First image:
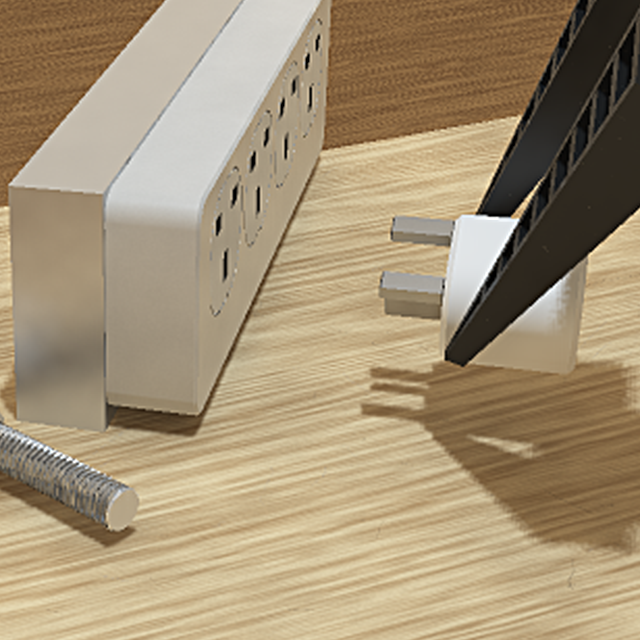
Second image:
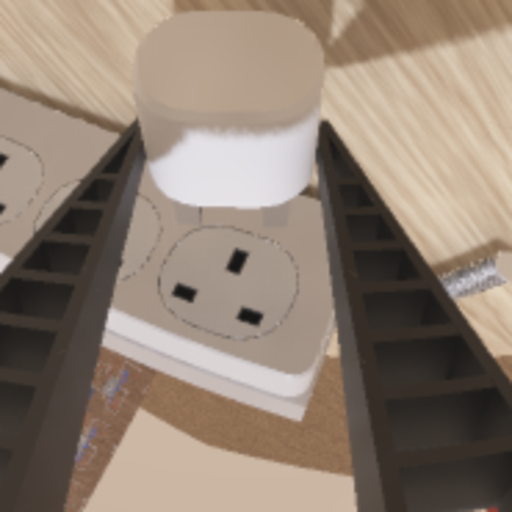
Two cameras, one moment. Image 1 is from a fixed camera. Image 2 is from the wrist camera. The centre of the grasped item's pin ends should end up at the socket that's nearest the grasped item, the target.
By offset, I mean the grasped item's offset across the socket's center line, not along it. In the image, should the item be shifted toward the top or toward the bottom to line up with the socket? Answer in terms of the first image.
Toward the top
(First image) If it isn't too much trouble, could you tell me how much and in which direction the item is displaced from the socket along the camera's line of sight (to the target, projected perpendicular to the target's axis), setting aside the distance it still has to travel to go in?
3 mm away from the camera
